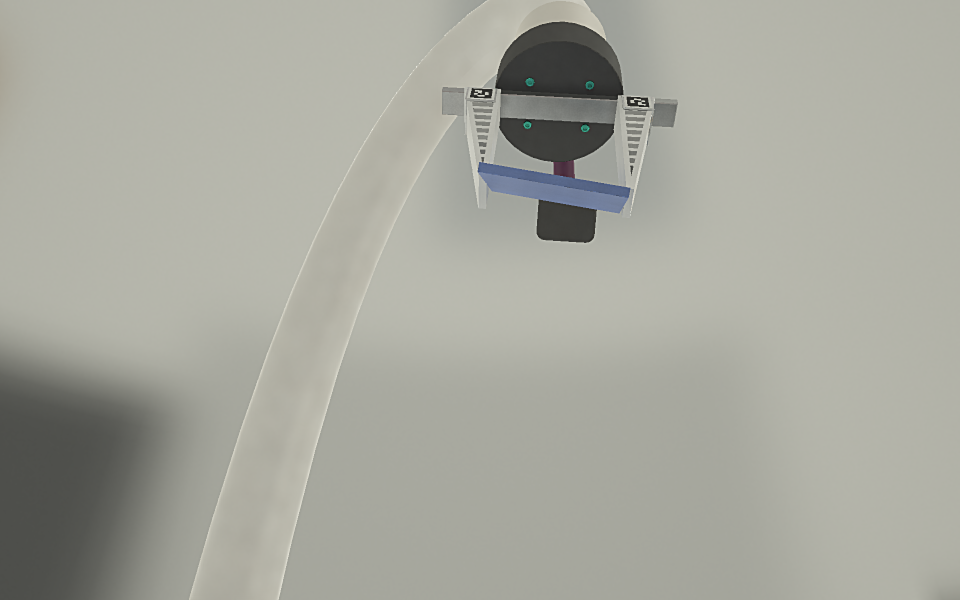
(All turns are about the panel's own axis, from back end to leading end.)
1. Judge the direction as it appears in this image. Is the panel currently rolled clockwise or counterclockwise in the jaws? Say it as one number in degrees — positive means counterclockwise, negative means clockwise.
-6.7
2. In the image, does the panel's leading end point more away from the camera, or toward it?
Toward
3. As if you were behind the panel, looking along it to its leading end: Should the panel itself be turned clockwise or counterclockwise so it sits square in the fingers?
Clockwise
